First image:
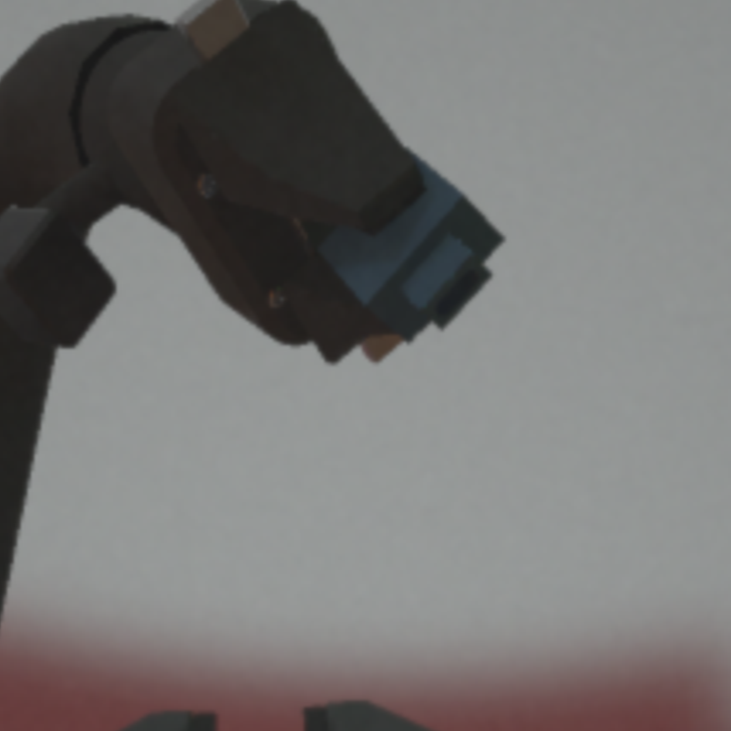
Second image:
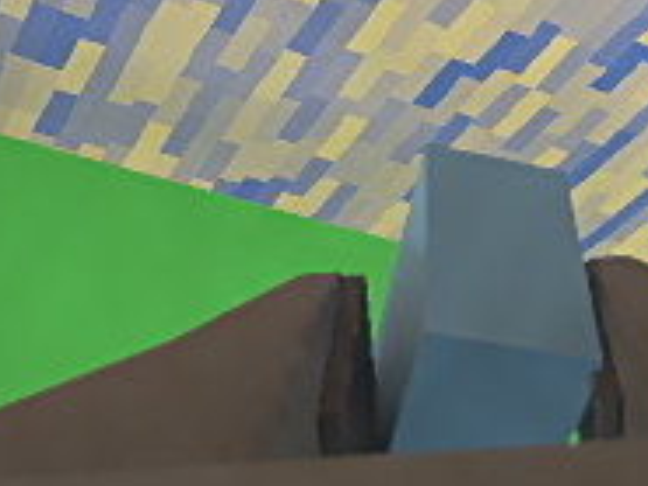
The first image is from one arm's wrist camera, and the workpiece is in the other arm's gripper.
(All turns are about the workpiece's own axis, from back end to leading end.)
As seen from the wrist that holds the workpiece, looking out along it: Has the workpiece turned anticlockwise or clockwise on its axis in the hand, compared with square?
Clockwise
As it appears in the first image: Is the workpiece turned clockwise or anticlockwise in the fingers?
Anticlockwise
